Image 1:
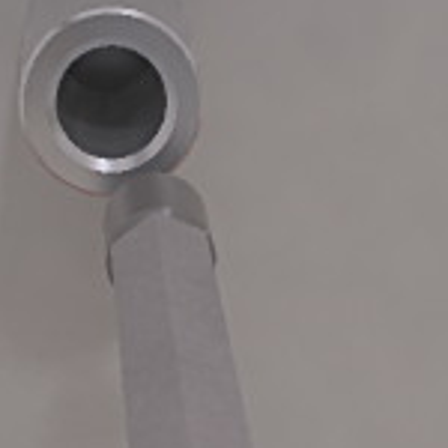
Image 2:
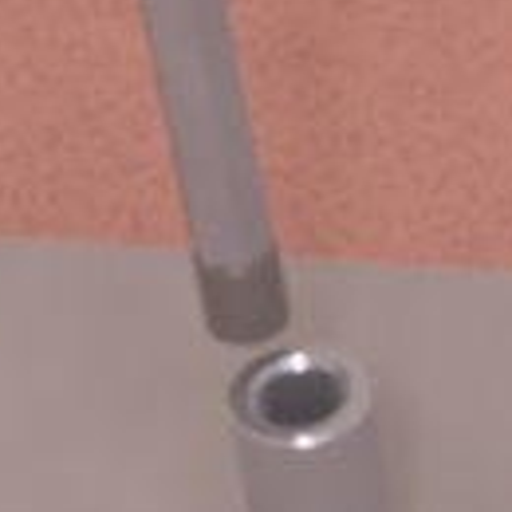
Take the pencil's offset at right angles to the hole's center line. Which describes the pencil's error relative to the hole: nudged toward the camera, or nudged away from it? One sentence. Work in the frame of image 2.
It's nudged away from the camera.
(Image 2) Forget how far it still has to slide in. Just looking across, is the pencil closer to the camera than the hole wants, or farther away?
farther away
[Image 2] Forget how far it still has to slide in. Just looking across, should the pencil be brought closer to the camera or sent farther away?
closer
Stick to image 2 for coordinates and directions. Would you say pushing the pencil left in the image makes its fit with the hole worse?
Yes
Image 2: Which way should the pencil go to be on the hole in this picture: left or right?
right
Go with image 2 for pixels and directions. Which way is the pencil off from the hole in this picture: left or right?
left
